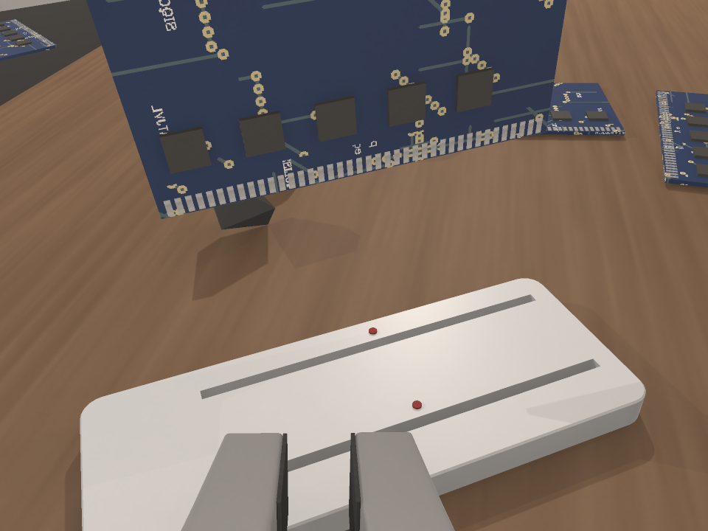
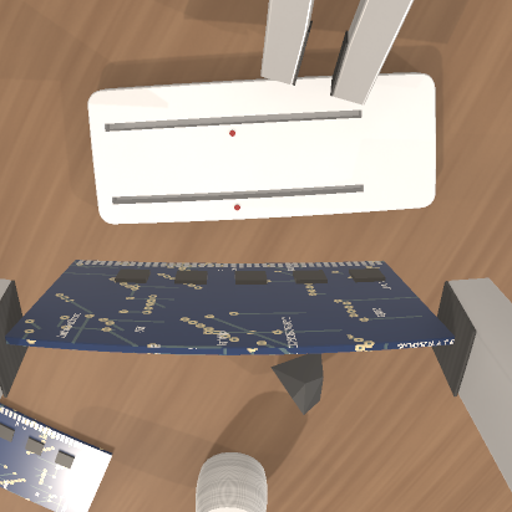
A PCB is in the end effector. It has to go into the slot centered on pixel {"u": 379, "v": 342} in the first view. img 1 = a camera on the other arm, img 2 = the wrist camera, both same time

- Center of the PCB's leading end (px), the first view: (363, 171)
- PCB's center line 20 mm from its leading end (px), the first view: (357, 79)
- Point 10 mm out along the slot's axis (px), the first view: (378, 309)
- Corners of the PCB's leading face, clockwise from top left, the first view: (170, 212), (534, 130), (537, 134), (171, 217)
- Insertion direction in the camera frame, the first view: [0.04, 0.80, 0.60]
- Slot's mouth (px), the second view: (236, 195)
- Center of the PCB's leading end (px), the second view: (229, 265)
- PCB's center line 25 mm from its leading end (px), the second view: (229, 299)
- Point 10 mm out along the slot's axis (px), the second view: (235, 203)
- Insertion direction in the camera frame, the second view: [0.00, -0.16, 0.99]
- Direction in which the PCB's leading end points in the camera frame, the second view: [-0.05, -0.07, 1.00]
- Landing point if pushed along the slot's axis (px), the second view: (235, 220)
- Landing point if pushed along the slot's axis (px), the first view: (368, 318)
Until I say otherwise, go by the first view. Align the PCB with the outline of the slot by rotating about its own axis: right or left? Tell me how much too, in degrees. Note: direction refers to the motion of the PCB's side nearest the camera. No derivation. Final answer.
4 degrees right
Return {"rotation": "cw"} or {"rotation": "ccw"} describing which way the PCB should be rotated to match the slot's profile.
{"rotation": "ccw"}
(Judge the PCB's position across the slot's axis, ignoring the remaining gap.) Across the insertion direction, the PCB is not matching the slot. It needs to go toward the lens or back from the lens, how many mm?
Toward the lens, 8 mm.
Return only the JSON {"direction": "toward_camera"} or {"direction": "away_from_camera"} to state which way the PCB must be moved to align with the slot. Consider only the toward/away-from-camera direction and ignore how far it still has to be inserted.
{"direction": "toward_camera"}
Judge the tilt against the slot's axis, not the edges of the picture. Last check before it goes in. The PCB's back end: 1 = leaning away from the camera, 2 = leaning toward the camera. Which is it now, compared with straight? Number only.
2
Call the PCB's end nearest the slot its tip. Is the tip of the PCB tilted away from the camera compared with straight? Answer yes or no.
yes
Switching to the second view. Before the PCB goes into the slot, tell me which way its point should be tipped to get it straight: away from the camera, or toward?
Toward
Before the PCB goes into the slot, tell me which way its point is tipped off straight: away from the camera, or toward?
Away
